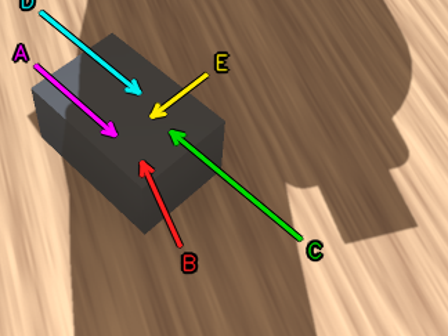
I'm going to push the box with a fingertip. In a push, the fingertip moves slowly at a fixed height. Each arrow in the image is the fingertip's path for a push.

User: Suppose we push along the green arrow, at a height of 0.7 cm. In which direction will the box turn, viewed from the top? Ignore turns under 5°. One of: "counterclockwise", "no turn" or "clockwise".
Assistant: counterclockwise
